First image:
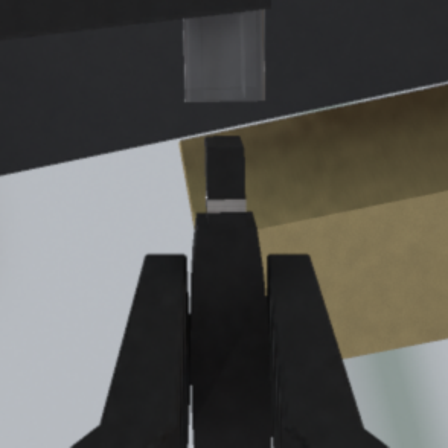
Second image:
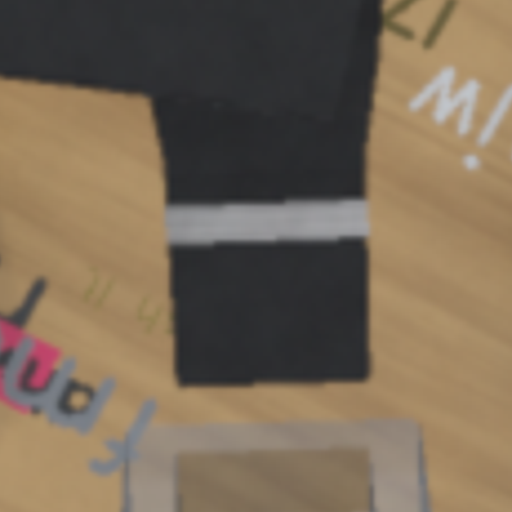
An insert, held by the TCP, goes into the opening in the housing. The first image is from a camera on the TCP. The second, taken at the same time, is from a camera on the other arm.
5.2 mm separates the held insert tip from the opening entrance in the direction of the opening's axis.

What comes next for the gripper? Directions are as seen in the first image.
It's lined up and straight, so slide it straight in.

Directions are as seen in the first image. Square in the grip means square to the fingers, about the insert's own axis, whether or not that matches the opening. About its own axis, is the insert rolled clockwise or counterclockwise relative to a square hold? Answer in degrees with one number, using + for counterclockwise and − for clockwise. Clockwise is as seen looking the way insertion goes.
-2
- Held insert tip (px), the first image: (223,141)
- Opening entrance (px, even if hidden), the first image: (223,94)
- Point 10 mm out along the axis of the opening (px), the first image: (224,184)
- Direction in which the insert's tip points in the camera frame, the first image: [-0.03, -0.99, -0.11]
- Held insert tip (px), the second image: (272,357)
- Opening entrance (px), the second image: (274,483)
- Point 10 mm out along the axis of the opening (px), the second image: (265,236)
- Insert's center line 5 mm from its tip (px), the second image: (267,230)
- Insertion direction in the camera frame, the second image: [0.07, 0.90, 0.43]
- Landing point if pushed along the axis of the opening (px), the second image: (276,482)
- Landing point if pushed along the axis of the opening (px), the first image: (223,94)
